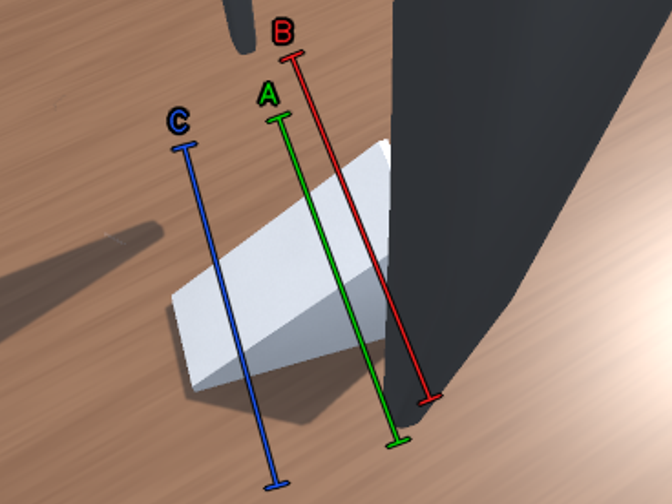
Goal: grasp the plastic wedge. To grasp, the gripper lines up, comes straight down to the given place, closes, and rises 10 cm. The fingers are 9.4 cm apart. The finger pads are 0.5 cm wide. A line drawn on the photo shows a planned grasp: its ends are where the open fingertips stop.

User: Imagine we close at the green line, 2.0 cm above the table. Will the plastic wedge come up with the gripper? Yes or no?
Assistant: Yes
